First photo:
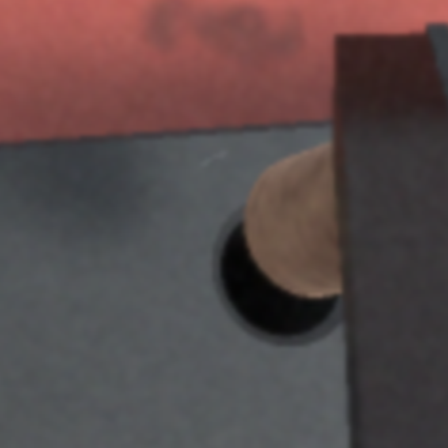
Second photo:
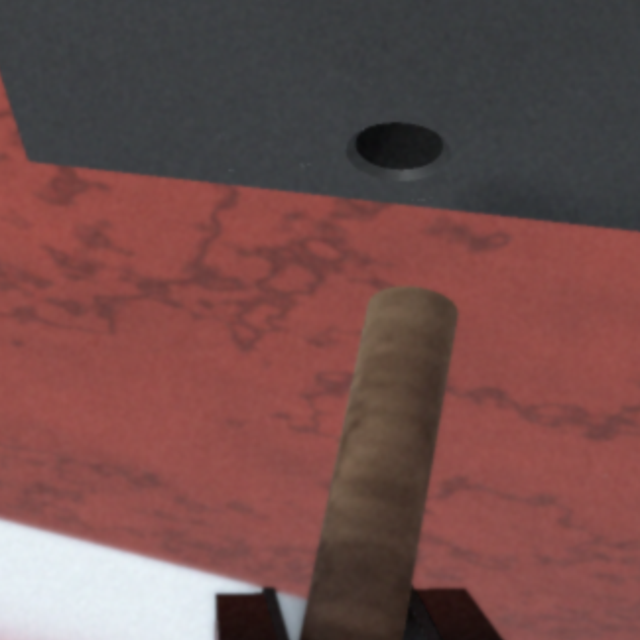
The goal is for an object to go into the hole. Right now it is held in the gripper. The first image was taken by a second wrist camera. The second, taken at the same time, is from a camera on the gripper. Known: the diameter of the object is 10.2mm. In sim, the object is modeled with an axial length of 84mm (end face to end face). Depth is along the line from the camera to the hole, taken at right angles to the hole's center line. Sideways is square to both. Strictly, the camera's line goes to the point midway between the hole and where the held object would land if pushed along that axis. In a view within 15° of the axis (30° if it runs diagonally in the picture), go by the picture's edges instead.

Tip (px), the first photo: (311, 225)
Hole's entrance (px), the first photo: (284, 270)
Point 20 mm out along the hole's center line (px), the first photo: (366, 222)
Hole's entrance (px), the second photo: (397, 152)
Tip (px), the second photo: (412, 310)
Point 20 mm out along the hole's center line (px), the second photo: (373, 297)
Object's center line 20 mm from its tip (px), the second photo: (383, 463)
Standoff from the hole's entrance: 21 mm
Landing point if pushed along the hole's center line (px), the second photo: (436, 156)
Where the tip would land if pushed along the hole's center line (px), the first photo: (231, 274)
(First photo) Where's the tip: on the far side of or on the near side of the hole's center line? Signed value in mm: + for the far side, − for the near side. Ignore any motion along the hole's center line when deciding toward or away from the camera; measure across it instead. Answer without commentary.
-4
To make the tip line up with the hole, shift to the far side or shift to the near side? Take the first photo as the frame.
Far side
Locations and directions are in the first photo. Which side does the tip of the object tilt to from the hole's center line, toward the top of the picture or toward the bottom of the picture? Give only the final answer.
Up
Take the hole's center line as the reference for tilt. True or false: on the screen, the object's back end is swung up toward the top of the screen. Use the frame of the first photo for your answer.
False
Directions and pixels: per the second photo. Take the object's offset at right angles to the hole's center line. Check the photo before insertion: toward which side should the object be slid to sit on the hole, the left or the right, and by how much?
The left, 5 mm
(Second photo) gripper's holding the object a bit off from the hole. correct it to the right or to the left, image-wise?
to the left
